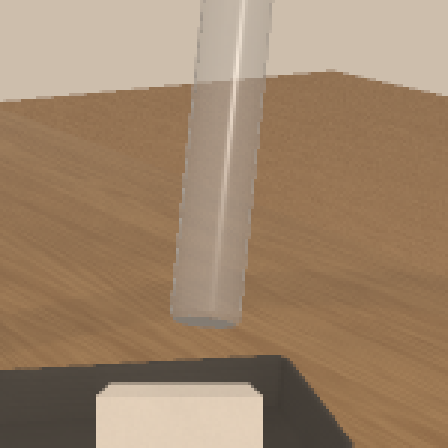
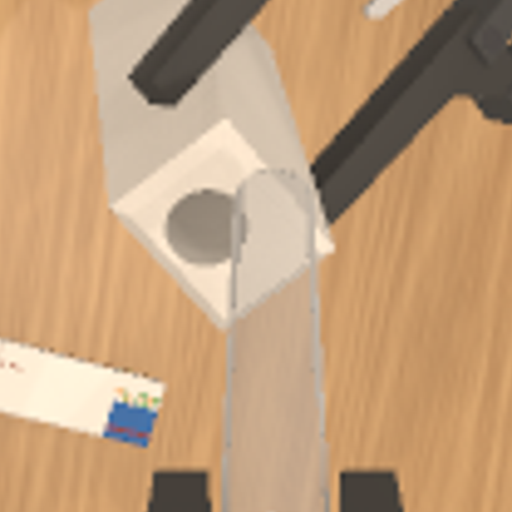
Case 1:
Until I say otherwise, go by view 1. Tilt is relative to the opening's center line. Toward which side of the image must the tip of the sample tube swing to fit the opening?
Right
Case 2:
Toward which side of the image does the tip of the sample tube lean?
Left
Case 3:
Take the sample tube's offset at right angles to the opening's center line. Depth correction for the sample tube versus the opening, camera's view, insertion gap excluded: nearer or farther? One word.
farther
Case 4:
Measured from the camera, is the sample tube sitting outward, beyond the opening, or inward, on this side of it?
Inward
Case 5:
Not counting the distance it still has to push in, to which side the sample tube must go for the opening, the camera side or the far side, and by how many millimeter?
To the far side, 13 mm.
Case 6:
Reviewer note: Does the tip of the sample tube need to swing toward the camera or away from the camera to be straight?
The tip needs to swing 4.3° away from the camera.
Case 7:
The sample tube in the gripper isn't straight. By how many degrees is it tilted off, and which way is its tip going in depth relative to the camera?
4.3°, tip toward the camera
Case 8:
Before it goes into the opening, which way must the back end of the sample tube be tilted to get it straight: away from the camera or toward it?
The back end must be tilted 4.3° toward the camera.
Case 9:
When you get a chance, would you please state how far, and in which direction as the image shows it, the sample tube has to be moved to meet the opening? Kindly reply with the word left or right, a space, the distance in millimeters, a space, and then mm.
left 2 mm
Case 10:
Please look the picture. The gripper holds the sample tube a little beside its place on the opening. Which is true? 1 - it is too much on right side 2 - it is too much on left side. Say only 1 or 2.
1
